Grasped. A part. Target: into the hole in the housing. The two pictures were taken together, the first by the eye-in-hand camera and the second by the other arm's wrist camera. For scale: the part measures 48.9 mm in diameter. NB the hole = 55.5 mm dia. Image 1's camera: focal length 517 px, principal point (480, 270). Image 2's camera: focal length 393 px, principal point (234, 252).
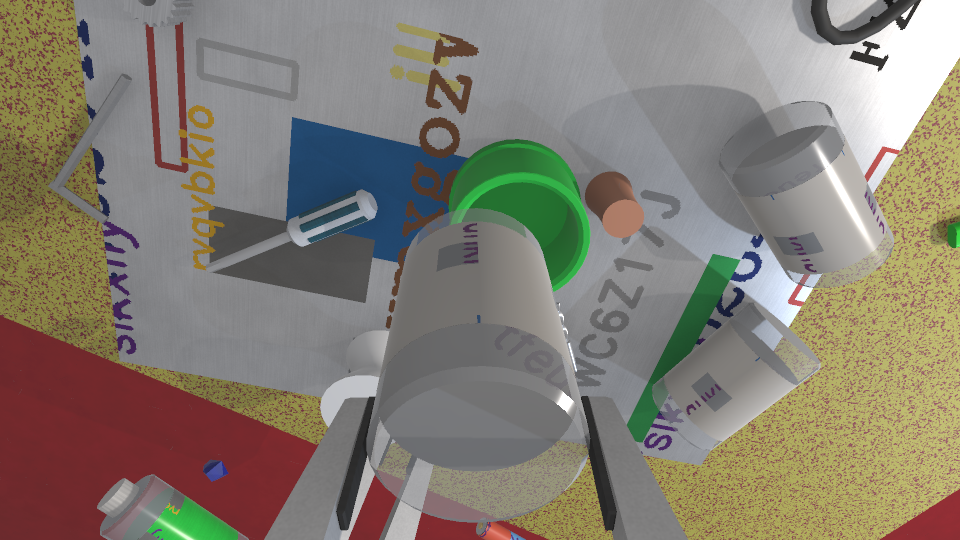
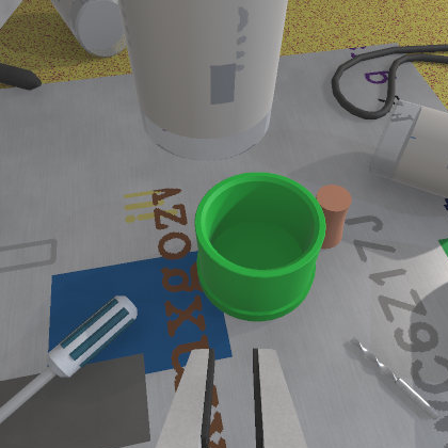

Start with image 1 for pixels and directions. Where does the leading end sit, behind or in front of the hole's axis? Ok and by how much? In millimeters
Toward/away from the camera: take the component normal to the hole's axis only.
In front, 17.0 mm
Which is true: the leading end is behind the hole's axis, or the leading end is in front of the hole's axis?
In front
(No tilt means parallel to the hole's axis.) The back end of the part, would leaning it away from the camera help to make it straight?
No
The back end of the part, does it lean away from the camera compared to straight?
Yes
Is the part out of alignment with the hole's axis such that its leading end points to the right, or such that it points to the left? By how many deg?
Left, 2°
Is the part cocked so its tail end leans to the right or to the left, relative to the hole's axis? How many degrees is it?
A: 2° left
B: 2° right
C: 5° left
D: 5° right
B
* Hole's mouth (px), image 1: (518, 241)
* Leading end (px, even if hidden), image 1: (474, 270)
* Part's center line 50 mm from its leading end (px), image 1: (476, 365)
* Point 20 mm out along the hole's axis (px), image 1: (521, 261)
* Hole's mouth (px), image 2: (260, 219)
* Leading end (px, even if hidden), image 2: (206, 118)
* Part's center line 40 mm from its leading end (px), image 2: (203, 10)
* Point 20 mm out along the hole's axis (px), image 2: (262, 193)
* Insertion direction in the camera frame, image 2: [0.00, 0.53, 0.85]
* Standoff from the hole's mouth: 56.9 mm
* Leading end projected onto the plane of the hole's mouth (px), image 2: (212, 209)
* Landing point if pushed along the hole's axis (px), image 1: (477, 209)
